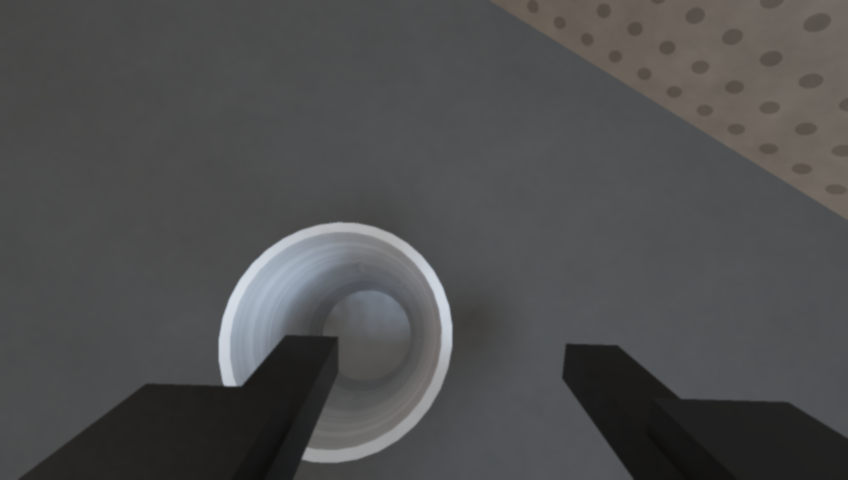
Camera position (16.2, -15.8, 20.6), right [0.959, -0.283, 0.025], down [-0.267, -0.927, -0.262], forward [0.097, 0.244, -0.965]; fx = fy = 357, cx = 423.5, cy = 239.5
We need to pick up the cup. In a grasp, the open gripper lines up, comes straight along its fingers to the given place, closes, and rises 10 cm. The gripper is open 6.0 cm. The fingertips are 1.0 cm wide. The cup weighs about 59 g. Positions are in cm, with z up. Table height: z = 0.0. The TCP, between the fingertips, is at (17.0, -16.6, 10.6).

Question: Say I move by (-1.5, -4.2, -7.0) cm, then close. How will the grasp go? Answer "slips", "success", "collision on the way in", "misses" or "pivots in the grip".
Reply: misses
